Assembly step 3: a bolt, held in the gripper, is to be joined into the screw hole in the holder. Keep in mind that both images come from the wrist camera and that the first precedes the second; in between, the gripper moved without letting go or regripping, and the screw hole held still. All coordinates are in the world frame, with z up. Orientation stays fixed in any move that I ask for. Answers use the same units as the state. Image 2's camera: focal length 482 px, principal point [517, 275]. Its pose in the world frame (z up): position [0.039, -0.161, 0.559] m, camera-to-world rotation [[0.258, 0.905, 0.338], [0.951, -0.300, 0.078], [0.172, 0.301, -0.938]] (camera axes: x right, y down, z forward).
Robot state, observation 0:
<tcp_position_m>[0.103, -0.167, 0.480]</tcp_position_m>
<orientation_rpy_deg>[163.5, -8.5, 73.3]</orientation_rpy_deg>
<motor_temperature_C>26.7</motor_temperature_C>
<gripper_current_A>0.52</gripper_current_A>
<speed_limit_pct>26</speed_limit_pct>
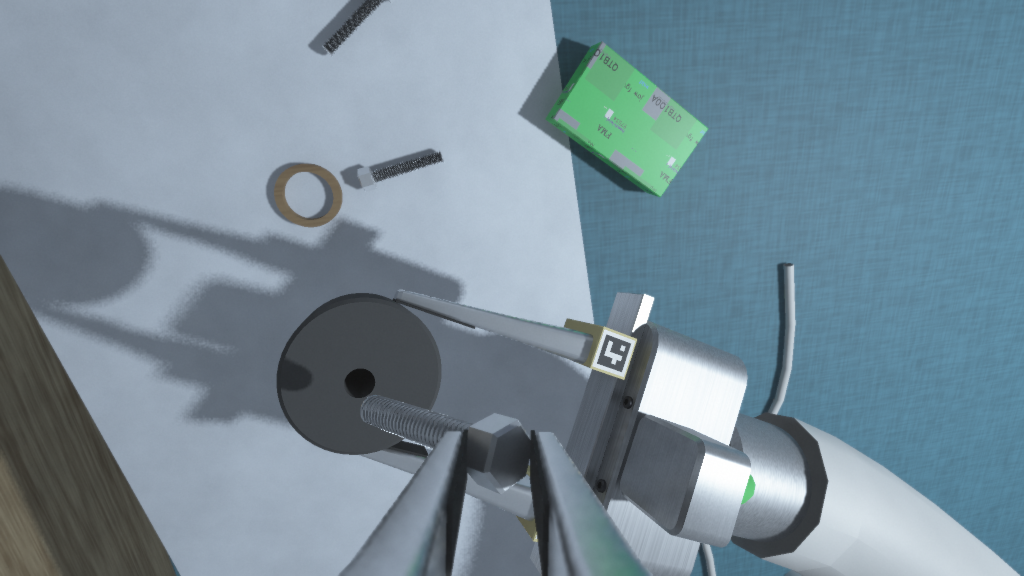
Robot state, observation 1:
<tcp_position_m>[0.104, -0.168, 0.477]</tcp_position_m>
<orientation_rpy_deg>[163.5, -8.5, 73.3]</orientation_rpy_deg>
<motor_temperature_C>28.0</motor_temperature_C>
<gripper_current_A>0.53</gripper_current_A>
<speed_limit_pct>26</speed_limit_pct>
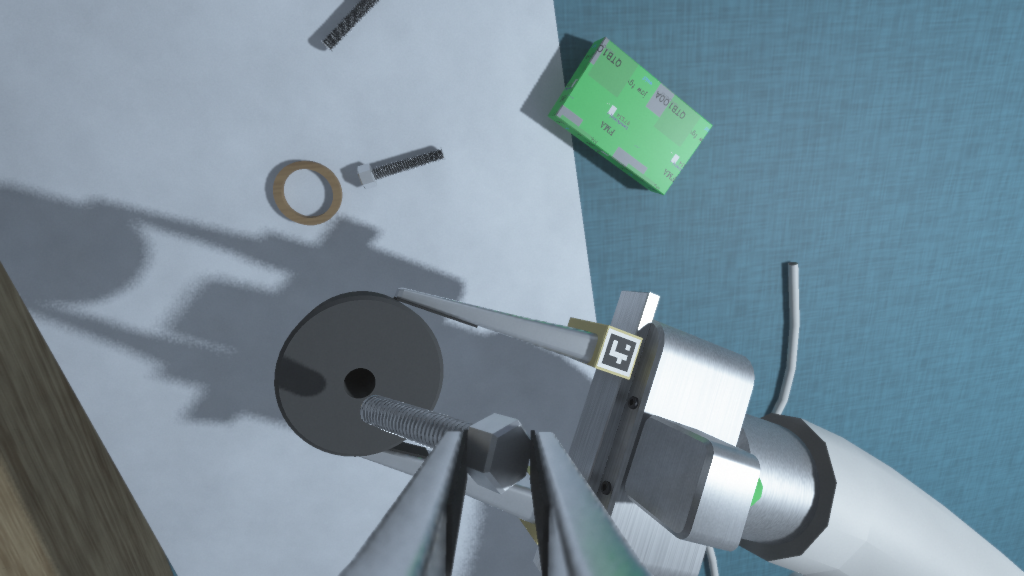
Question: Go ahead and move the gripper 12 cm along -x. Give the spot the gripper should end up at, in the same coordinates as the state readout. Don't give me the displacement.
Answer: [-0.016, -0.168, 0.477]
